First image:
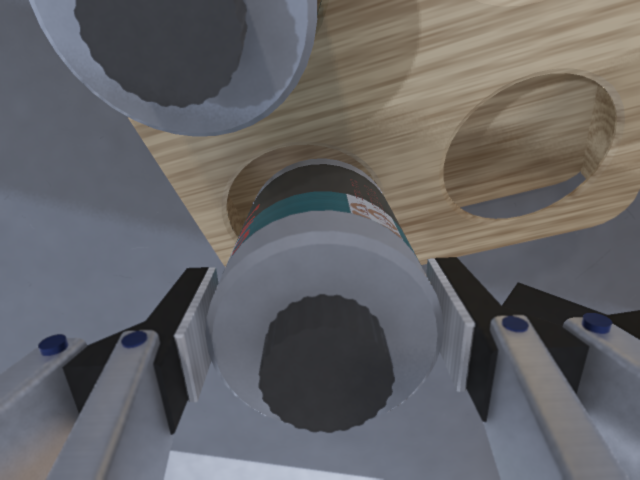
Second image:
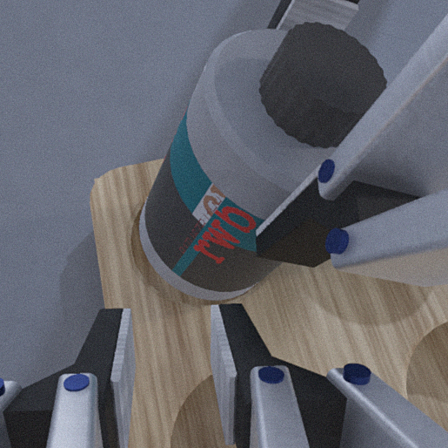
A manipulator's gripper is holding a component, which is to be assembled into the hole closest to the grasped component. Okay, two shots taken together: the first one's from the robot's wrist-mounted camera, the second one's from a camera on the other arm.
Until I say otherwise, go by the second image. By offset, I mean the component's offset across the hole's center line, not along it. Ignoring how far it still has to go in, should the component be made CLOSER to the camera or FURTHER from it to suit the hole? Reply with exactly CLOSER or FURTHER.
FURTHER
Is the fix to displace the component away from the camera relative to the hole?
Yes
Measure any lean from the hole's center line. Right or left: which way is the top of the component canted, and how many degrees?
Right, 20 degrees
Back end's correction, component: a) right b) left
b
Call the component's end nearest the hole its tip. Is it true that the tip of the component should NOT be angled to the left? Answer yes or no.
yes
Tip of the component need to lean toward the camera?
No
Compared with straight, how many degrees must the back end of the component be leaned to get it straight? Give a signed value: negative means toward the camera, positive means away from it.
-2°
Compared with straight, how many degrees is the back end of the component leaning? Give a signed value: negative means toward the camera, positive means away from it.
+2°
